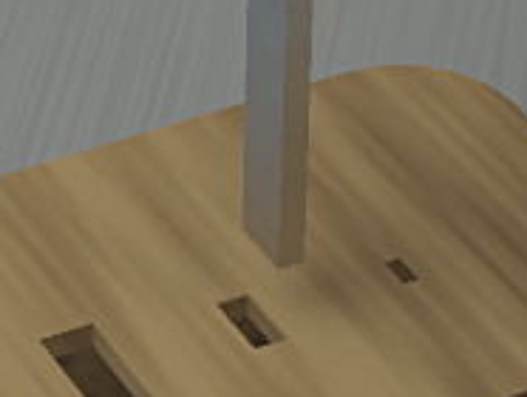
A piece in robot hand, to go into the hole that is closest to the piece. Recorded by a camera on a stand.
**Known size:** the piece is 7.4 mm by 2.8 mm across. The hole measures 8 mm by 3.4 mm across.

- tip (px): (273, 247)
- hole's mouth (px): (251, 319)
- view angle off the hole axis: 52 degrees
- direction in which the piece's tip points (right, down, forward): [0.01, 0.82, 0.57]
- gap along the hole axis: 7.1 mm
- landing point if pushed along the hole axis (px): (272, 305)
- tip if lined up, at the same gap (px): (251, 261)
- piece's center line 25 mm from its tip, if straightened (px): (275, 32)
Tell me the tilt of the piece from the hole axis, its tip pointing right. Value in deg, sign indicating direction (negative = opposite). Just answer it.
-1
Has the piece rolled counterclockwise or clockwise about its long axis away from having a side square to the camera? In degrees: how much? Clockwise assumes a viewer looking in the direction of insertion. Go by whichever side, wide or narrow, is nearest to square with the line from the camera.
counterclockwise, 30 degrees
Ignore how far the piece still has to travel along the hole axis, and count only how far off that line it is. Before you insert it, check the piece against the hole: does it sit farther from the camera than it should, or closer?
Farther
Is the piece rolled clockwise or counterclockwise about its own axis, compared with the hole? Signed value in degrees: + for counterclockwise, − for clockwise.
0
